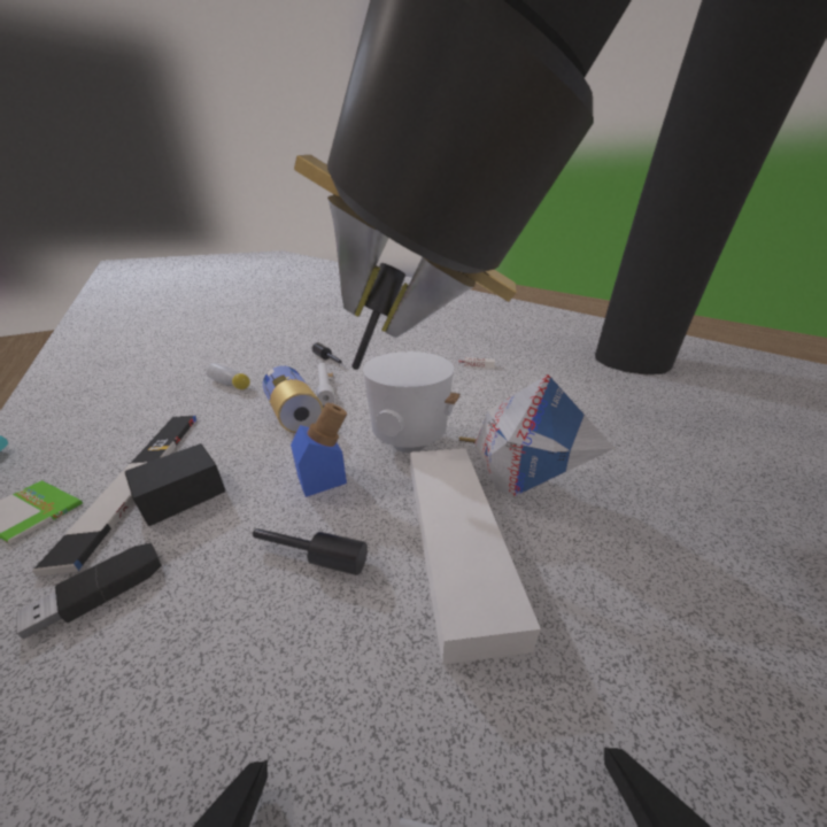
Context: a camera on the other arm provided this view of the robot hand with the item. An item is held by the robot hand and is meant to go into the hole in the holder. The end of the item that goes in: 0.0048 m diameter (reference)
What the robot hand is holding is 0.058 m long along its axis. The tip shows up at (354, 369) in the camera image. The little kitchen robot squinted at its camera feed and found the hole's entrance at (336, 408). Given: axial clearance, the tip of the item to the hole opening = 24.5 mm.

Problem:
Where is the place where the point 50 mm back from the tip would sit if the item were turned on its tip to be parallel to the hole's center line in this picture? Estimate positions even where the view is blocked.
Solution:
(397, 287)
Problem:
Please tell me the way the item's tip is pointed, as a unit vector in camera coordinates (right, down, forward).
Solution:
[-0.39, 0.89, 0.22]
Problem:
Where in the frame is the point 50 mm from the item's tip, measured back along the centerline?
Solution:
(388, 282)
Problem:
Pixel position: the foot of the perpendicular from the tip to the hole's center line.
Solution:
(356, 371)
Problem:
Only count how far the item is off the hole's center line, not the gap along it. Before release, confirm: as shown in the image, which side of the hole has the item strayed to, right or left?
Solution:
Left
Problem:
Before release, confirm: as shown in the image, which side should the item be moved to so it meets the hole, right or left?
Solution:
Right
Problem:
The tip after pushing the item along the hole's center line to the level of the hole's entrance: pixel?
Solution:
(335, 407)
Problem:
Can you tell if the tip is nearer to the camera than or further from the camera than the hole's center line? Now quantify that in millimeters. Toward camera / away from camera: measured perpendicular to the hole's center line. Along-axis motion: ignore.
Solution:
Hard to tell from this view: somewhere between 3.0 mm nearer and 7.0 mm further. I'd look again from closer, or from another side.
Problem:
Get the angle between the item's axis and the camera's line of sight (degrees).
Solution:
80 degrees
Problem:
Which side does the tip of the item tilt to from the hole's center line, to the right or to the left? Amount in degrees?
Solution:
right, 6 degrees
